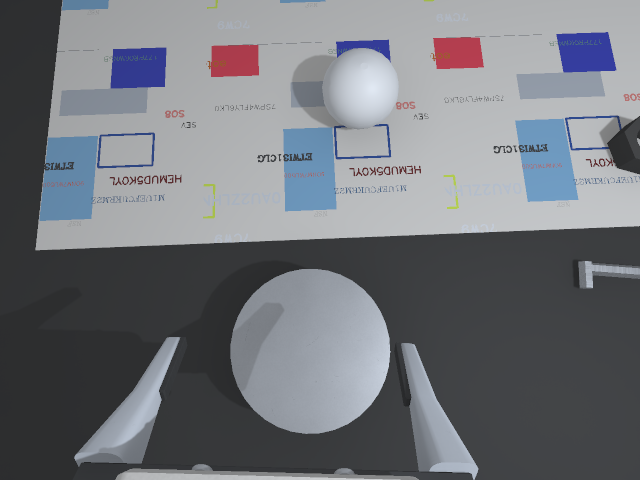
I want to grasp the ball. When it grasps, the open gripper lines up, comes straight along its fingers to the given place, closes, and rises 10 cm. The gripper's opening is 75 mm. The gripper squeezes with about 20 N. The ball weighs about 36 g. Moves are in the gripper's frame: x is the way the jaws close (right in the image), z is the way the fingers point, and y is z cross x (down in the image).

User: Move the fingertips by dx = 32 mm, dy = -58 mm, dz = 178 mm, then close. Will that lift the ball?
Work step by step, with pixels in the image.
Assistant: Open fingertips: [301, 73] and [417, 76]
Their height above the table: 24 mm
Way in: clear.
The fingers overlap it by 31 mm from their tips.
Width at the pads: 46 mm
Once gripped, the pads press on it about 15° from head-on.
Weight: about 36 g
Center of mass: [360, 89]
The pads can hold that.
Answer: Yes
